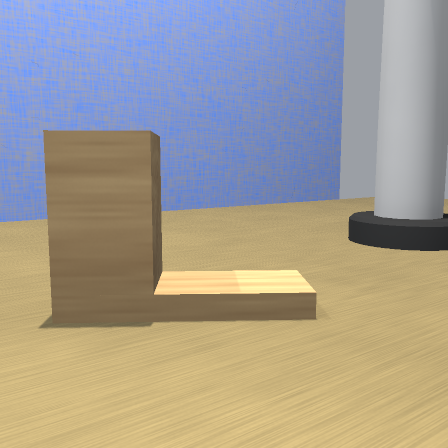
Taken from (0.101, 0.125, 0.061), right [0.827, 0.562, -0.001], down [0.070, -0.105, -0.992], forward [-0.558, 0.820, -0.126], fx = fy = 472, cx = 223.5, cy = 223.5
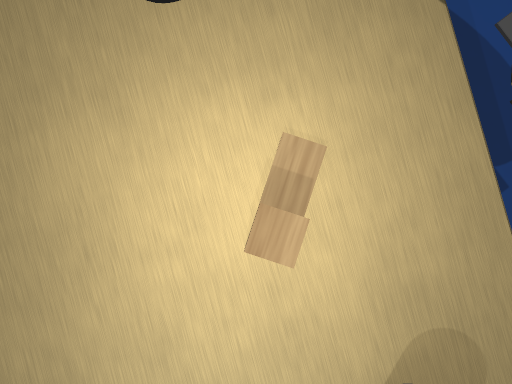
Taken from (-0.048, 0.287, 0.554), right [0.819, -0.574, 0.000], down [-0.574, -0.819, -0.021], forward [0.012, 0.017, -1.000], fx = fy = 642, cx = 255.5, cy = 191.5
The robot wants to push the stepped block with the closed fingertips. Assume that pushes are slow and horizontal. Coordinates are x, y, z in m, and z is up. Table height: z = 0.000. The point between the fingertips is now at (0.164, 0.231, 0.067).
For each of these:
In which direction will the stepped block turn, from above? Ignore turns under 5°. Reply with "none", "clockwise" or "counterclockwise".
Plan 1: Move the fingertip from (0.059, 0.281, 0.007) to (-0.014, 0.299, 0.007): counterclockwise
